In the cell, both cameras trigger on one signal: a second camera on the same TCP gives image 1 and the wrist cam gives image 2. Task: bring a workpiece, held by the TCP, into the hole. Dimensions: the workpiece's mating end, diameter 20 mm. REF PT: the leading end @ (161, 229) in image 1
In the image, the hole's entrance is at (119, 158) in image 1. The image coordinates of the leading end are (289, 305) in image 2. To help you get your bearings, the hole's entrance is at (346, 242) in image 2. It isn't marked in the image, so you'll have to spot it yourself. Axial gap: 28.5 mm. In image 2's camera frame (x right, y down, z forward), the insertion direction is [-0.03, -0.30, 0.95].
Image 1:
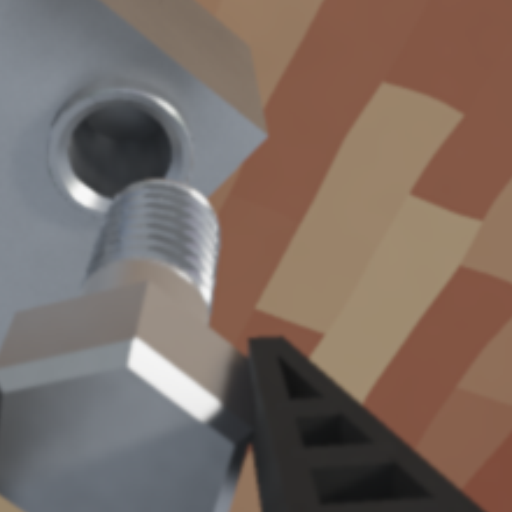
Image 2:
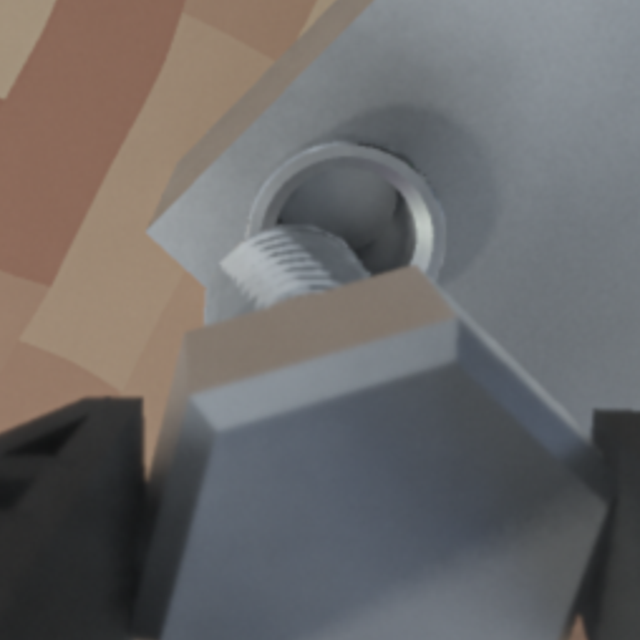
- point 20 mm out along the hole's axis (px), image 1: (114, 207)
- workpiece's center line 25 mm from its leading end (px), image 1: (142, 314)
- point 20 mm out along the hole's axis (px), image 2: (355, 284)
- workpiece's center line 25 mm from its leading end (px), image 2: (319, 388)
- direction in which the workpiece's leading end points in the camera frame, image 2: [-0.13, -0.30, 0.95]
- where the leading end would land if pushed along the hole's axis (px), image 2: (287, 241)
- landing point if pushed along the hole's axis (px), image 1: (162, 156)

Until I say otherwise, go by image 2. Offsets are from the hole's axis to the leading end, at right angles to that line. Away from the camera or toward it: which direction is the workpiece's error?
Toward the camera.

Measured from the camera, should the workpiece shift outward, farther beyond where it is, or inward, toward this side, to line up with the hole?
Outward

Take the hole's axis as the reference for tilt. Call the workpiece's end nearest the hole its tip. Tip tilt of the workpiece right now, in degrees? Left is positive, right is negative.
+6°

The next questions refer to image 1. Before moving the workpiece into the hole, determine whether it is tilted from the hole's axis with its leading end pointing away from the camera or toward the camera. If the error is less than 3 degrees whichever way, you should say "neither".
neither
